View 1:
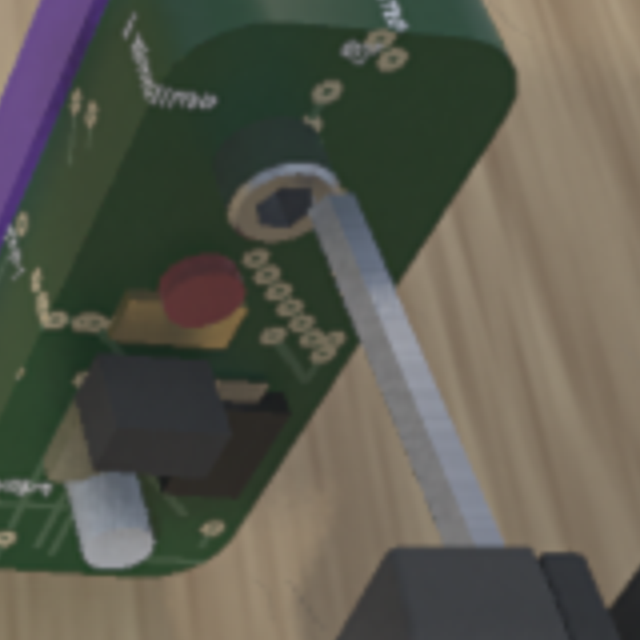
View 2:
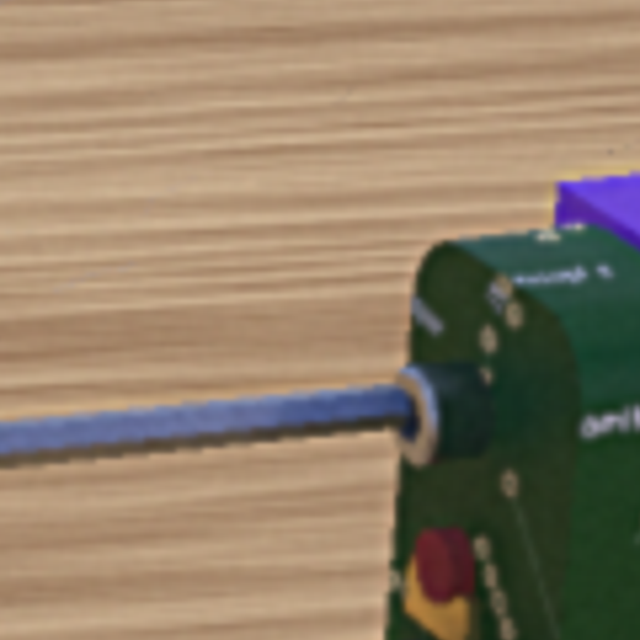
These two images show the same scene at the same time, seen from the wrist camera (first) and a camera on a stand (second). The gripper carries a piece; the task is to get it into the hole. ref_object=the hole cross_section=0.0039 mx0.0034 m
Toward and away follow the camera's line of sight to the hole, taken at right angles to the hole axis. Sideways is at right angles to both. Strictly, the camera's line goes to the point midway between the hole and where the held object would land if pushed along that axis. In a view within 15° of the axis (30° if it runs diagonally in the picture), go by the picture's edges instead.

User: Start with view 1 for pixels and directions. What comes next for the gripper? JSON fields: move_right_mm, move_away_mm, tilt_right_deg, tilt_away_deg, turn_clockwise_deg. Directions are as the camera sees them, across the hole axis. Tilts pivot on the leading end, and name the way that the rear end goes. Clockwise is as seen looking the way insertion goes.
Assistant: {"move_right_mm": -2.5, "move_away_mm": 0.2, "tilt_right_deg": -1, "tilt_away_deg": 1, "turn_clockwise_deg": 6}
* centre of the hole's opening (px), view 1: (285, 207)
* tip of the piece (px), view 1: (332, 208)
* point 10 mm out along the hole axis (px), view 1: (327, 323)
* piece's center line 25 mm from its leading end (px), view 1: (462, 517)
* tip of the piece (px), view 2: (400, 405)
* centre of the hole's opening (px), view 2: (407, 416)
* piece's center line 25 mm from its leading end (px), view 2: (57, 439)
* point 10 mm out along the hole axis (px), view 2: (274, 434)
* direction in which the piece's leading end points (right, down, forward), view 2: [0.92, -0.10, 0.38]
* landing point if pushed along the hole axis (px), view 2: (423, 402)
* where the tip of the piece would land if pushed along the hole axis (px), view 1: (325, 189)

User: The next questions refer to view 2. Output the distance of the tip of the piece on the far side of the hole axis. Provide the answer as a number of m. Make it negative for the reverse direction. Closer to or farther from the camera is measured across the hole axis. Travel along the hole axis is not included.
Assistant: -0.0024

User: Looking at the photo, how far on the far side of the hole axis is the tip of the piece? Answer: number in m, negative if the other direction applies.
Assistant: -0.0024

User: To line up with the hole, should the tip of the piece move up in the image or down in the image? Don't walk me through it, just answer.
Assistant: down
